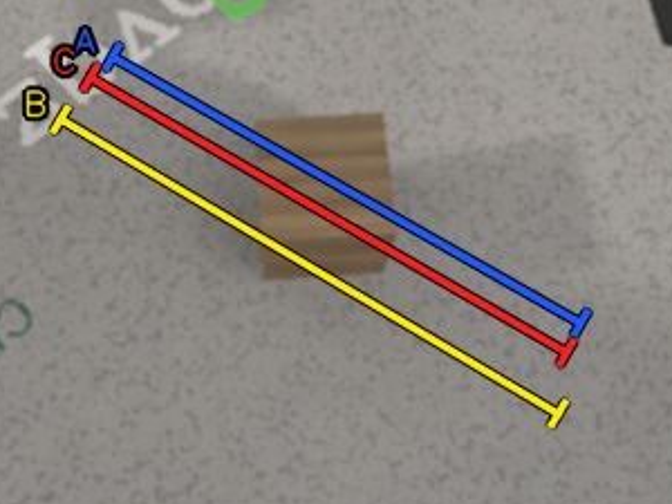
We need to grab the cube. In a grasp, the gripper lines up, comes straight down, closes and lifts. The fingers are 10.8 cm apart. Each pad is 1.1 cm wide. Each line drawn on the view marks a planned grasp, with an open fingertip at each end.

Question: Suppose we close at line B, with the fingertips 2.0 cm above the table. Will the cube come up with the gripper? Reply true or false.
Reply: false
